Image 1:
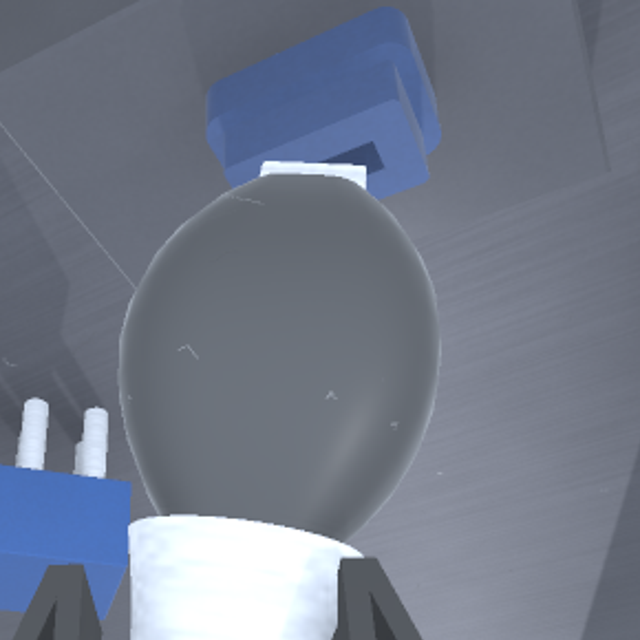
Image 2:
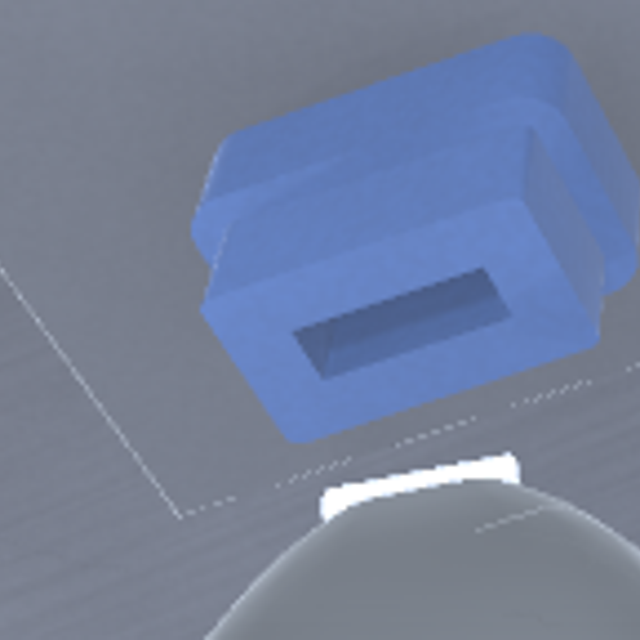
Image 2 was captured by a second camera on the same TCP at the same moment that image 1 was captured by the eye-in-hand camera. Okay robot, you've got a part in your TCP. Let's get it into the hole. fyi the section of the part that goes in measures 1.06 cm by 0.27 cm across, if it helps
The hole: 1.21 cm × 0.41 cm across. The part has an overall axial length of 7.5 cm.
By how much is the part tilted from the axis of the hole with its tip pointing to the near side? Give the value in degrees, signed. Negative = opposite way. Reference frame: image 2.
-6.1
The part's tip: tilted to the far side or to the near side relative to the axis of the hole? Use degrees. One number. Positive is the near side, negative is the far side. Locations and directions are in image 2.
-6.1
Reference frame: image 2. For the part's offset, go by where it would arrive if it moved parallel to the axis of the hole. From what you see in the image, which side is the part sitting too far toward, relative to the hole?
The right
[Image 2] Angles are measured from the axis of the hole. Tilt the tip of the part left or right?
Right
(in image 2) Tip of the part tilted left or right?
Left
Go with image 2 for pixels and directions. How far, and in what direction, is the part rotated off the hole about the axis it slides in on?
20.9 degrees clockwise
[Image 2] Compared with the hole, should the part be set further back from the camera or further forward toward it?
Further forward
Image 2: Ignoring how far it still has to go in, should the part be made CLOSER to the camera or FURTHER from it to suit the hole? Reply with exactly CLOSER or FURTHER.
CLOSER
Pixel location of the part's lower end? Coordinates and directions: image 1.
(314, 172)
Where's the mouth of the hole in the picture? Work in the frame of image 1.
(326, 175)
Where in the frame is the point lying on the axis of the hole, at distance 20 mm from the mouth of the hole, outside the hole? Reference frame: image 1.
(338, 313)
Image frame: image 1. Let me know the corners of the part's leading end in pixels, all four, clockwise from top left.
(265, 161), (364, 165), (363, 183), (267, 179)
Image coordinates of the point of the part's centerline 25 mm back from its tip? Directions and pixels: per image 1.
(276, 375)
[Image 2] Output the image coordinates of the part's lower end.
(421, 489)
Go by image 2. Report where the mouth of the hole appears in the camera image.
(402, 324)
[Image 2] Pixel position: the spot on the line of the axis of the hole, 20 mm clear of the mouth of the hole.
(341, 631)
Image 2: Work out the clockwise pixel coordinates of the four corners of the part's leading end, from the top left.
(327, 489), (510, 454), (513, 488), (331, 524)
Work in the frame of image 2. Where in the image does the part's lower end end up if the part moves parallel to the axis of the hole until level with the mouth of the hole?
(436, 402)
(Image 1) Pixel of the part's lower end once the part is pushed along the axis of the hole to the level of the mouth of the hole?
(311, 131)
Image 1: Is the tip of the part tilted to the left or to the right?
The tip is tilted to the right.
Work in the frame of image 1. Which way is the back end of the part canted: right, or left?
It's canted left.
